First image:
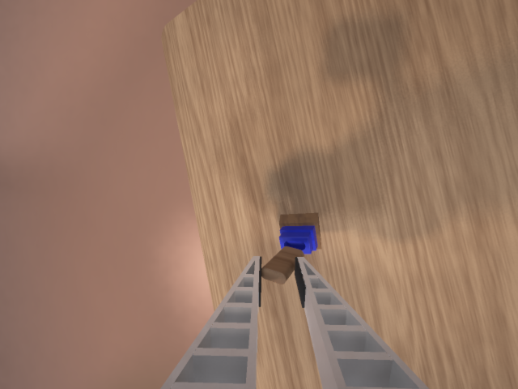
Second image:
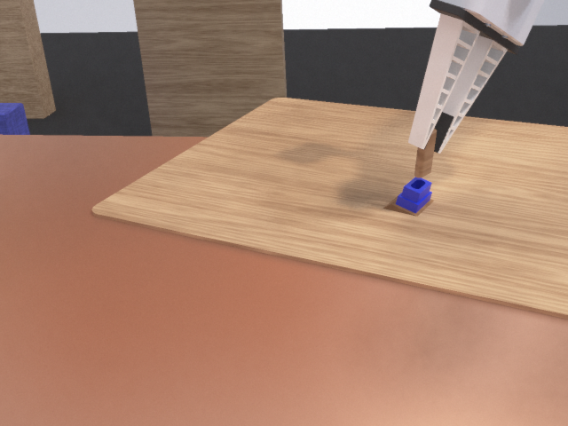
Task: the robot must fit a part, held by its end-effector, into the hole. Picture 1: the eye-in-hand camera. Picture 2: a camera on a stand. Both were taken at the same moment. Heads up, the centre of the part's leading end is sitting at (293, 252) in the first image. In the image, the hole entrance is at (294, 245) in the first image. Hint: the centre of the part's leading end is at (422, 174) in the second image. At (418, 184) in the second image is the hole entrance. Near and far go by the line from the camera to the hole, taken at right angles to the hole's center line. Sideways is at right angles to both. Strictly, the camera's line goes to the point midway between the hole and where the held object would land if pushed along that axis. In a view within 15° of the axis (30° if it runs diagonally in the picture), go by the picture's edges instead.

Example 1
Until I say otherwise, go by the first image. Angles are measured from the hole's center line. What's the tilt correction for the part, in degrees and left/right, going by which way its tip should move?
7° left

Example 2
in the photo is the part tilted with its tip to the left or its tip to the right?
right

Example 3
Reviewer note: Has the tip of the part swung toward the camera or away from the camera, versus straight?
The tip has swung 4° away from the camera.

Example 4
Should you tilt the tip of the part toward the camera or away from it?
toward

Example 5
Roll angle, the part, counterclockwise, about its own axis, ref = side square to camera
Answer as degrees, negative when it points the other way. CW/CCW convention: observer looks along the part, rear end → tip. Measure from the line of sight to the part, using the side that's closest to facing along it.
32

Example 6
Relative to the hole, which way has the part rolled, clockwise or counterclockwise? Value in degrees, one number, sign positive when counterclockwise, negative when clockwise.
-12

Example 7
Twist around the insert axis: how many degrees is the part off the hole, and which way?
12°, clockwise
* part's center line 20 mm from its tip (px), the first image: (283, 264)
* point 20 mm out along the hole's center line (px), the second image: (424, 162)
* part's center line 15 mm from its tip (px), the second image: (424, 157)
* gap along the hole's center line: 9.3 mm
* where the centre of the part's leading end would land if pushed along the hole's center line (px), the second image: (419, 183)
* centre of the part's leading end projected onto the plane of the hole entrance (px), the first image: (296, 246)
